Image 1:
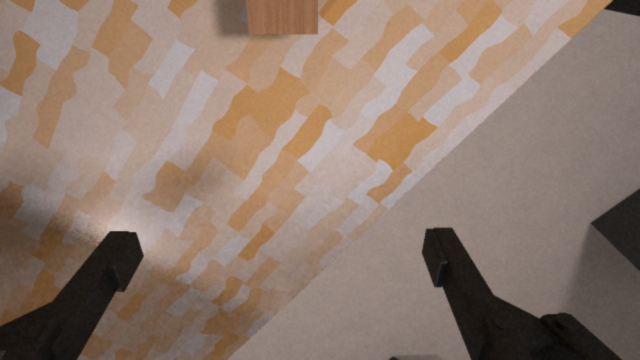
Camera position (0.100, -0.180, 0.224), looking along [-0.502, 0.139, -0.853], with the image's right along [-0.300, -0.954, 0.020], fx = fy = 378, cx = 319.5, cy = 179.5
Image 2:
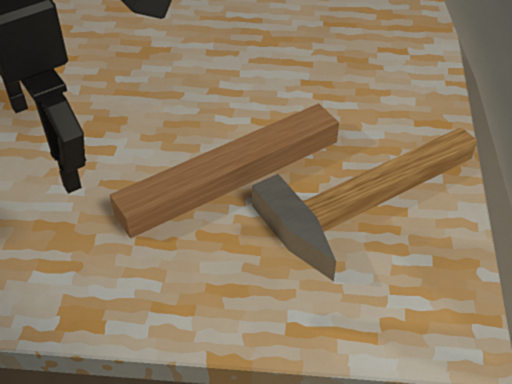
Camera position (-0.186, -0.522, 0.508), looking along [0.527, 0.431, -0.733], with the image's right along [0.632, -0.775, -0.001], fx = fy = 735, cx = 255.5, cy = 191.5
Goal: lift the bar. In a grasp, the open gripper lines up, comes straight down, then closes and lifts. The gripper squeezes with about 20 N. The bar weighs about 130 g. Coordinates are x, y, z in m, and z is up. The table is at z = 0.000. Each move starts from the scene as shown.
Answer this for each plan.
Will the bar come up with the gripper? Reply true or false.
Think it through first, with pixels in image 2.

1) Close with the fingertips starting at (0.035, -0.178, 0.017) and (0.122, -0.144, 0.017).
Open fingertips: (107, 250) and (150, 175)
Their height above the table: 0.017 m
Way in: clear.
The fingers overlap it by 0.010 m from their tips.
They meet a corner or a slope.
That's too steep for friction to hold.
Answer: false

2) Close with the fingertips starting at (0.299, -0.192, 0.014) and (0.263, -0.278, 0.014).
Open fingertips: (305, 103) and (355, 159)
Their height above the table: 0.014 m
Way in: clear.
The fingers overlap it by 0.013 m from their tips.
Width at the pads: 0.033 m
Once gripped, the pads press on it head-on.
Weight: about 130 g
Center of mass: (230, 166), 0.112 m horizontally from the middle of where it's gripped
The pads can hold that.
Answer: true

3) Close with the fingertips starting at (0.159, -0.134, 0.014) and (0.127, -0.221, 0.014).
Open fingertips: (170, 151) and (217, 213)
Their height above the table: 0.014 m
Way in: clear.
The fingers overlap it by 0.013 m from their tips.
Width at the pads: 0.033 m
Once gripped, the pads press on it head-on.
Weight: about 130 g
Center of mass: (230, 166), 0.039 m horizontally from the middle of where it's gripped
The pads can hold that.
Answer: true

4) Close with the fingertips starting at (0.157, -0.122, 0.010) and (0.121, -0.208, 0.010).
Open fingertips: (161, 150) and (202, 213)
Their height above the table: 0.010 m
Way in: clear.
The fingers overlap it by 0.017 m from their tips.
Width at the pads: 0.033 m
Once gripped, the pads press on it head-on.
Weight: about 130 g
Center of mass: (230, 166), 0.047 m horizontally from the middle of where it's gripped
The pads can hold that.
Answer: true

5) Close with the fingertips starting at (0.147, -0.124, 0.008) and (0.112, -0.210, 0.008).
Open fingertips: (156, 158) and (197, 222)
Their height above the table: 0.008 m
Way in: clear.
The fingers overlap it by 0.019 m from their tips.
Width at the pads: 0.033 m
Once gripped, the pads press on it head-on.
Weight: about 130 g
Center of mass: (230, 166), 0.055 m horizontally from the middle of where it's gripped
The pads can hold that.
Answer: true

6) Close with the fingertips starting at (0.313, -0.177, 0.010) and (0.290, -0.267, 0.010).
Open fingertips: (302, 93) and (361, 141)
Their height above the table: 0.010 m
Way in: clear.
Between the pads: nothing. They close 0.005 m to the side of it.
Answer: false

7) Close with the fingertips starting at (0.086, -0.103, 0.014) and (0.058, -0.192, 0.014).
Open fingertips: (93, 179) and (138, 244)
Their height above the table: 0.014 m
Way in: clear.
The fingers overlap it by 0.014 m from their tips.
Width at the pads: 0.033 m
Once gripped, the pads press on it head-on.
Weight: about 130 g
Center of mass: (230, 166), 0.114 m horizontally from the middle of where it's gripped
The pads can hold that.
Answer: true

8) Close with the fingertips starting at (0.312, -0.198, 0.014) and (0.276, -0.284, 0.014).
Open fingertips: (318, 99) and (368, 154)
Their height above the table: 0.014 m
Way in: clear.
Between the pads: nothing. They close 0.004 m to the side of it.
Answer: false
